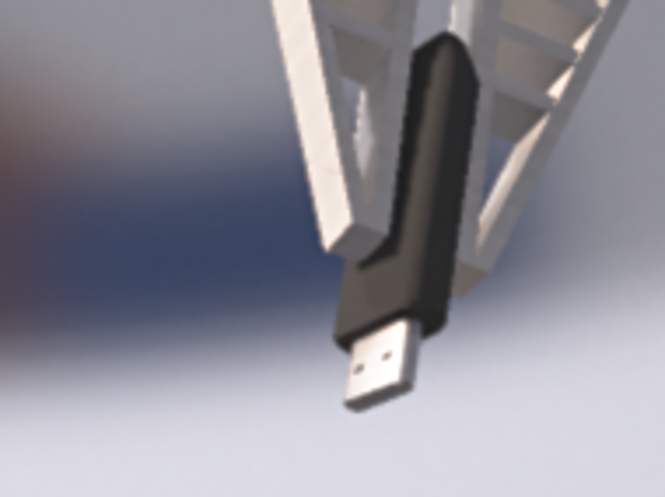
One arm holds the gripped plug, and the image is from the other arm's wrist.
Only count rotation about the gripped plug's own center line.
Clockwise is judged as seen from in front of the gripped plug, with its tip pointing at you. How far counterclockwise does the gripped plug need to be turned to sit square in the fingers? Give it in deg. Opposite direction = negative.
17

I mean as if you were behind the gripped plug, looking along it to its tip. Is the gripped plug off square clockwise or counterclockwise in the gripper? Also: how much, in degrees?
counterclockwise, 17°

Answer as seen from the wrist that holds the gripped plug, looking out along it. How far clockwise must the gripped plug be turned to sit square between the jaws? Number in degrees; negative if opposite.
17
